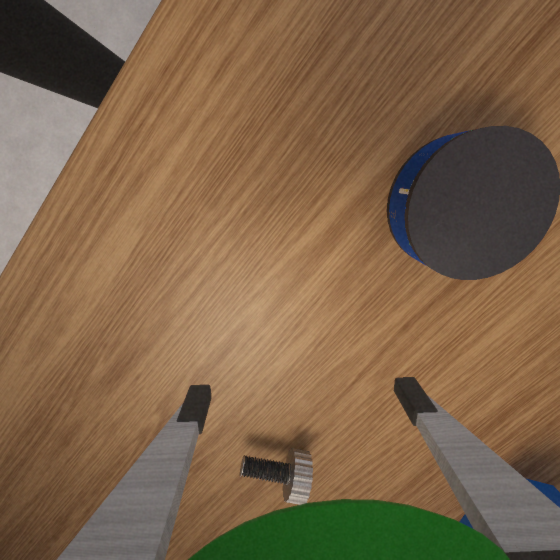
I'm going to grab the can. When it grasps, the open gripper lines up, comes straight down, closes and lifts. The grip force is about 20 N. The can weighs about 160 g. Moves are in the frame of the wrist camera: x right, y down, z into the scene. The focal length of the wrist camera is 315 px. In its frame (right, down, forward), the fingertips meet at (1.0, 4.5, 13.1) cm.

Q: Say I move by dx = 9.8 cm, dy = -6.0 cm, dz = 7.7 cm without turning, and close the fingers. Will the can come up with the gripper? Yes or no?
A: No
